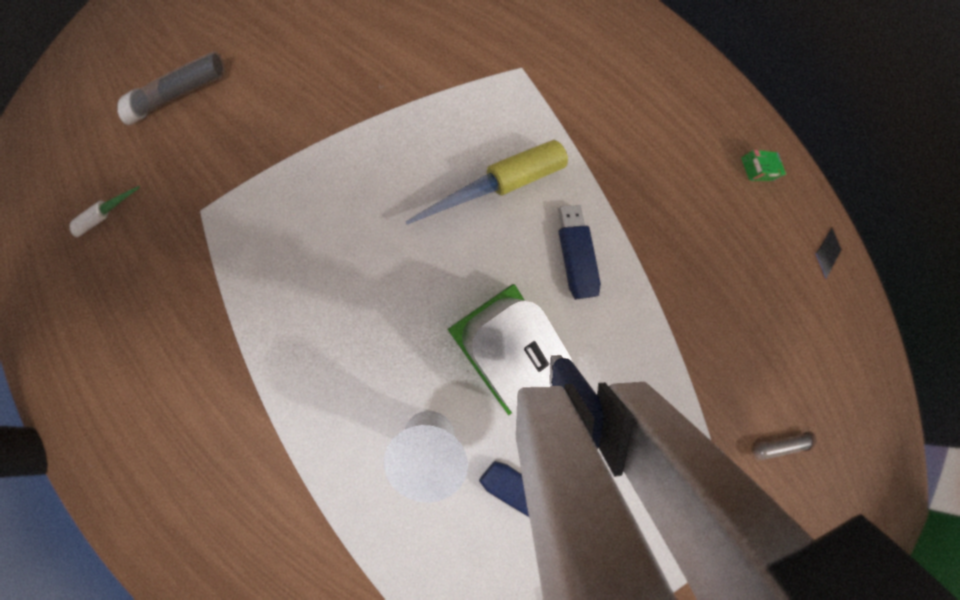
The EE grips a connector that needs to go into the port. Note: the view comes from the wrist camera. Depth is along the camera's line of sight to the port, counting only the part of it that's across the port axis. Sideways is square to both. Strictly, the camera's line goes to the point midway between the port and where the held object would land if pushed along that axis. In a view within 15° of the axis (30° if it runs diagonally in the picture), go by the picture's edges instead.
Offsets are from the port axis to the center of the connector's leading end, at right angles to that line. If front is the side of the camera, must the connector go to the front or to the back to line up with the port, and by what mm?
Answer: To the front, 1.3 mm.
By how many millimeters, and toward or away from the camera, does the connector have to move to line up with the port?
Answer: 1.3 mm toward the camera.
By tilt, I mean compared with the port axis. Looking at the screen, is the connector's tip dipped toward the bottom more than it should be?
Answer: No
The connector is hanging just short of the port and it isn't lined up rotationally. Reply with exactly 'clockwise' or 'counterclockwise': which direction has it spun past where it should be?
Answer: clockwise
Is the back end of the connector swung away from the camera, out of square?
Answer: No
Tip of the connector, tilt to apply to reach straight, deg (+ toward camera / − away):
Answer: 9.1°
